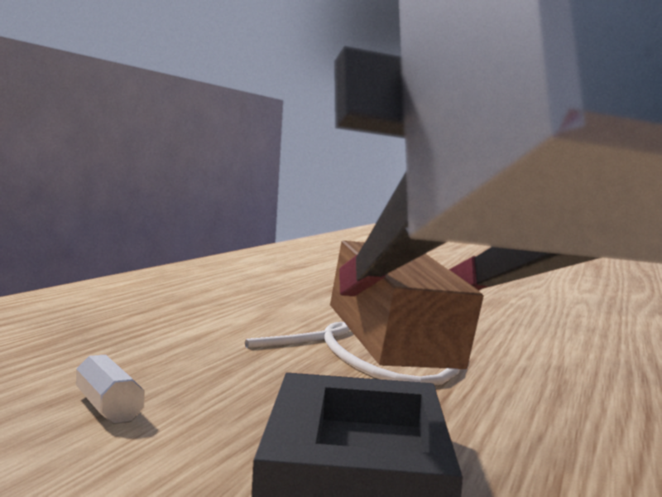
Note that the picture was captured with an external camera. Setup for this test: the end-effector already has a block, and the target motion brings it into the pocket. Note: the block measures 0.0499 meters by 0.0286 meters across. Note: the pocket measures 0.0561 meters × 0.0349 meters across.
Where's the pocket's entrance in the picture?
(374, 416)

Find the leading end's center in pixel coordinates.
(393, 336)

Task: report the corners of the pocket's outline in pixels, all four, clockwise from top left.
(325, 387), (421, 394), (436, 453), (315, 443)

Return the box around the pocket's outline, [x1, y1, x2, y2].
[315, 387, 436, 453]

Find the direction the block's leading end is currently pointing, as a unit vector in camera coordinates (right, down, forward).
[-0.17, 0.96, 0.23]

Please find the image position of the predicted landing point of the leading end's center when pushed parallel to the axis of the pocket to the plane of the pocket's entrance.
(387, 415)

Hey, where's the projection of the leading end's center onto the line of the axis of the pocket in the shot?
(380, 336)

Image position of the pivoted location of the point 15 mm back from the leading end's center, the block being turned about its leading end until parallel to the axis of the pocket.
(396, 290)

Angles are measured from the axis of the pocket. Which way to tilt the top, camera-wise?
Away from the camera.

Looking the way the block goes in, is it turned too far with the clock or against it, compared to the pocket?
Against it

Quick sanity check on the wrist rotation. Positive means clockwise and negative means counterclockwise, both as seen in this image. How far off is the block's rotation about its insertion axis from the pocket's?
-20°

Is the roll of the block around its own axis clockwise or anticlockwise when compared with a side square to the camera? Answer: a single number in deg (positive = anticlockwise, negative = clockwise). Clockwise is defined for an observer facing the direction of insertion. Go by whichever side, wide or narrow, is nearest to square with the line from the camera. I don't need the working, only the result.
25

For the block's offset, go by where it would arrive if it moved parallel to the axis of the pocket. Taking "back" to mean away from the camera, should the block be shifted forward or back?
forward

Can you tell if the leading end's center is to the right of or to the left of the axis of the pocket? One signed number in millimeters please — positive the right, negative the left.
4.2

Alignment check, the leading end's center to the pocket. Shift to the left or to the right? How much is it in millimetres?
Left, 4.2 mm
